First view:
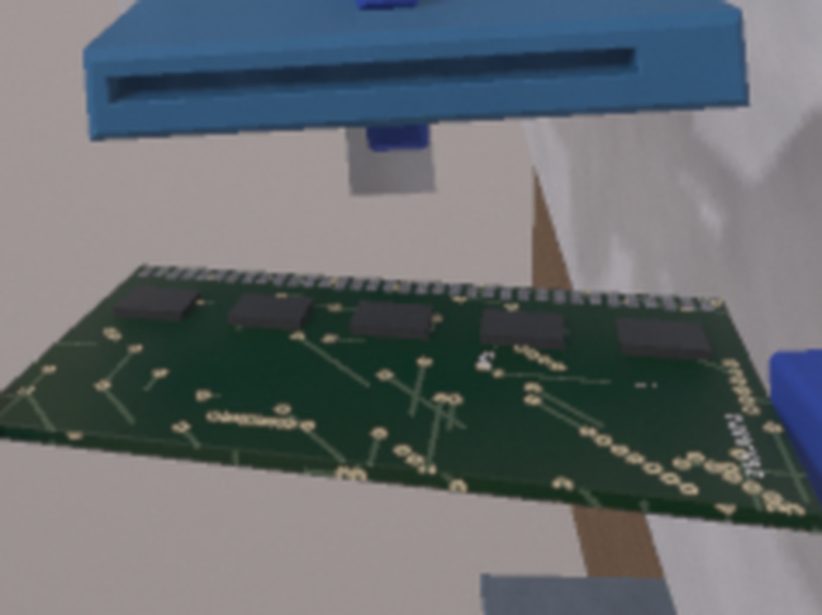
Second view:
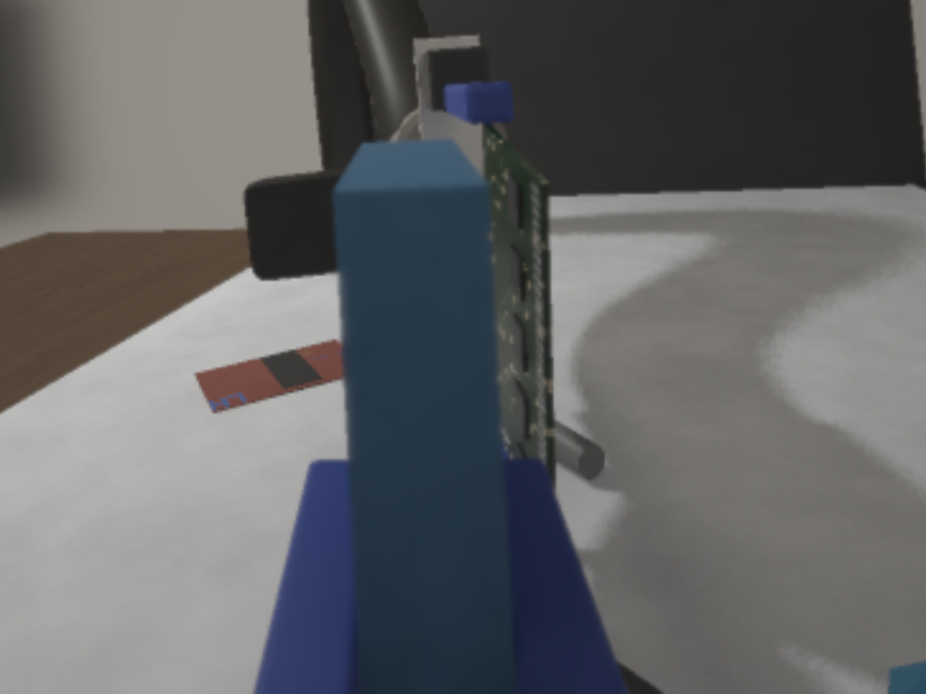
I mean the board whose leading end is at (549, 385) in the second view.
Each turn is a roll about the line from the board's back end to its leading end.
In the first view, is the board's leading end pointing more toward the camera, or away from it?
away
